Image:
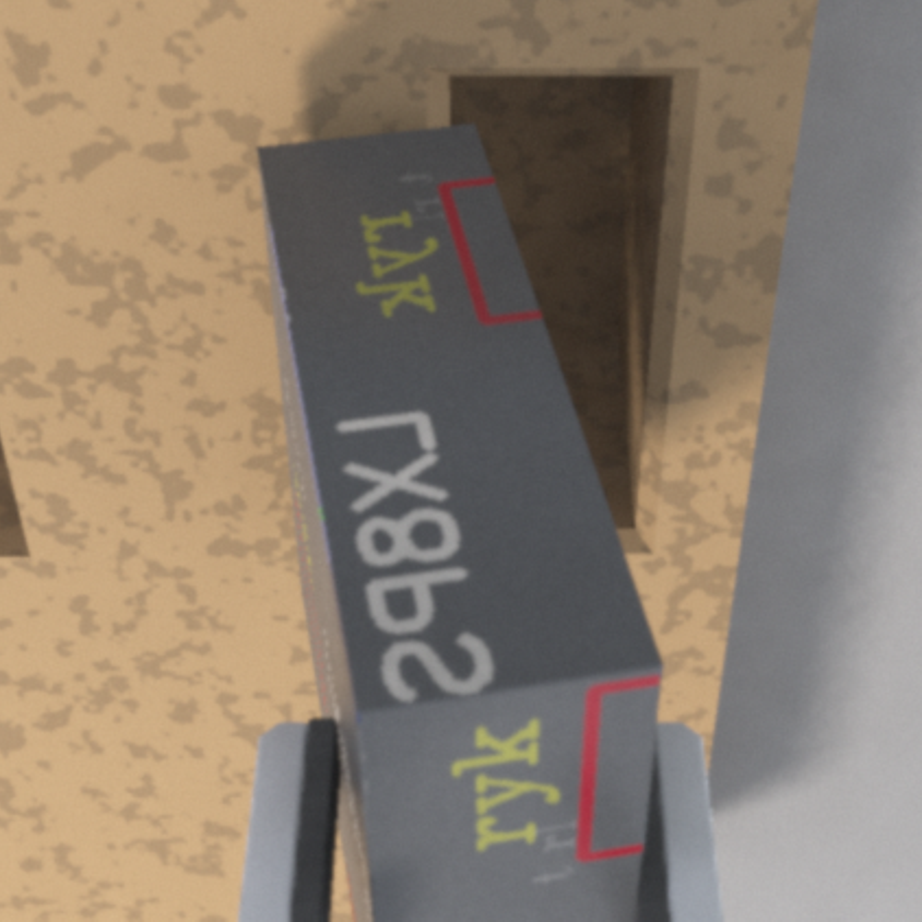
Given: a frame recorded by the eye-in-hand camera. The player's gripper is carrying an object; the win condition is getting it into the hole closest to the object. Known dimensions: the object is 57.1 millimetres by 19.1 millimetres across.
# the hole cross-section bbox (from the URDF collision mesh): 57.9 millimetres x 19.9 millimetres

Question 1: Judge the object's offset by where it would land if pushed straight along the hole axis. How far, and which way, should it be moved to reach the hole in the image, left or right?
17 mm right
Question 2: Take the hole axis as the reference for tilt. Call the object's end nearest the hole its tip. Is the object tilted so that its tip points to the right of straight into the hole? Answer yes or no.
no
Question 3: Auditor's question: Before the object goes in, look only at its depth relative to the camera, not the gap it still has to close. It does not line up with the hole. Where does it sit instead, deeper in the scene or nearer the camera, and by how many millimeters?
Deeper in the scene, 2 mm
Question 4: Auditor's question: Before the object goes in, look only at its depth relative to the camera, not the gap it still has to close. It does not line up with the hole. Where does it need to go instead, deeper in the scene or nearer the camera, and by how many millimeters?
Nearer the camera, 2 mm
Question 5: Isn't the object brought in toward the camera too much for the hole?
No
